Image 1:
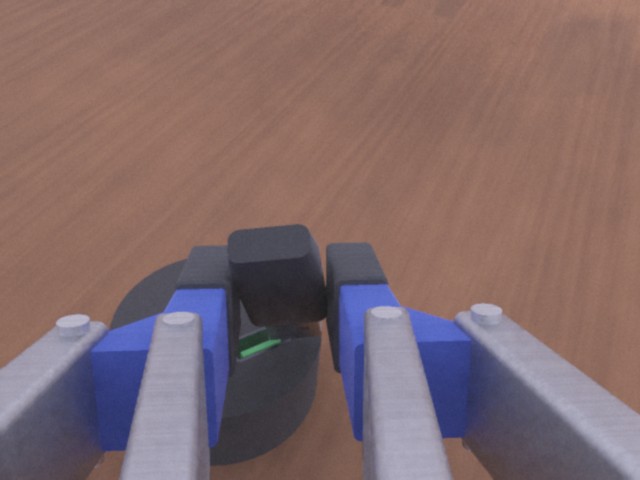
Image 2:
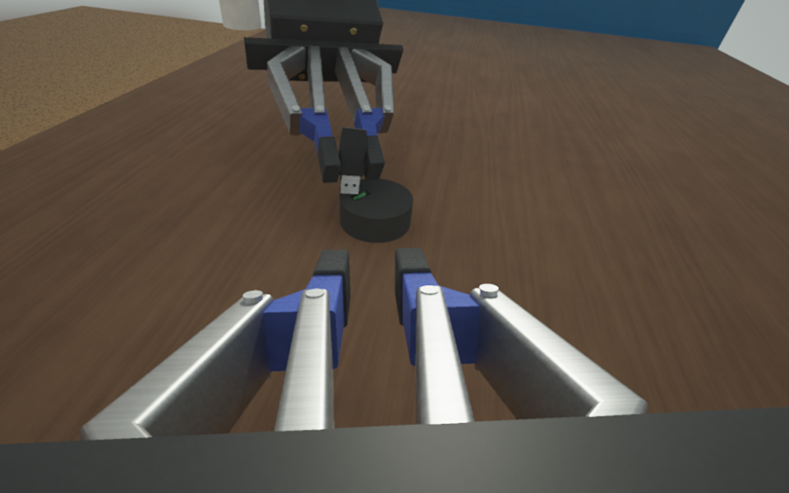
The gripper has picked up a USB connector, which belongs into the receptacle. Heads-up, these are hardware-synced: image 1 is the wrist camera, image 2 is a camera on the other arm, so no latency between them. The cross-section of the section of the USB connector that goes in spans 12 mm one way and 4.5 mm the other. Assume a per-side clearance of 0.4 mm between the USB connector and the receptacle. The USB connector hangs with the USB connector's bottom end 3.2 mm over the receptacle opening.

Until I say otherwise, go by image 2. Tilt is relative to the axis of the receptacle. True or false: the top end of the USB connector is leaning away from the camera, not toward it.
True
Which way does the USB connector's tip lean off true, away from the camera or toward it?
Toward
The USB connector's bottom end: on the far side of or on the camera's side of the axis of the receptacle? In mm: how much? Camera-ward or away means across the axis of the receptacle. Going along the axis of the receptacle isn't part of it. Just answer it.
3 mm to the camera's side
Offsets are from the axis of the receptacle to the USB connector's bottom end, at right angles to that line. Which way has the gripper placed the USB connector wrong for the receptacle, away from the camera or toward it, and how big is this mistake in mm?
Toward the camera, 3 mm.
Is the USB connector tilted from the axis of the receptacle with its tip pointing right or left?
Left
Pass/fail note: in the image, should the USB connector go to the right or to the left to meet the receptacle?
To the right
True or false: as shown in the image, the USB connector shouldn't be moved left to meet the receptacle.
True
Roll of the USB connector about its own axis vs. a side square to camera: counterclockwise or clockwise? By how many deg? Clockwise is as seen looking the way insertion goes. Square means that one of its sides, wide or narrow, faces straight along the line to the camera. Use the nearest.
15° counterclockwise
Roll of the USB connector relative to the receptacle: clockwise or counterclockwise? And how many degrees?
28° clockwise
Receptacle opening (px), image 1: [259, 341]
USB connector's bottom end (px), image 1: [295, 329]
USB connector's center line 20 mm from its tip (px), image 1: [284, 292]
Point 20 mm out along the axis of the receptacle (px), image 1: [259, 280]
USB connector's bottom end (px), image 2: [348, 193]
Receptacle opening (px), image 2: [360, 195]
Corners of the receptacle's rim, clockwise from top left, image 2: [350, 196], [365, 190], [370, 193], [356, 200]
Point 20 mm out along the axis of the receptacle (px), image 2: [361, 168]
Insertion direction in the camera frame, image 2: [-0.08, 0.77, 0.64]
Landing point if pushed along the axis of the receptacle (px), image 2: [348, 197]
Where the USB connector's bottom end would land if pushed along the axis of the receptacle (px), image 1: [294, 338]
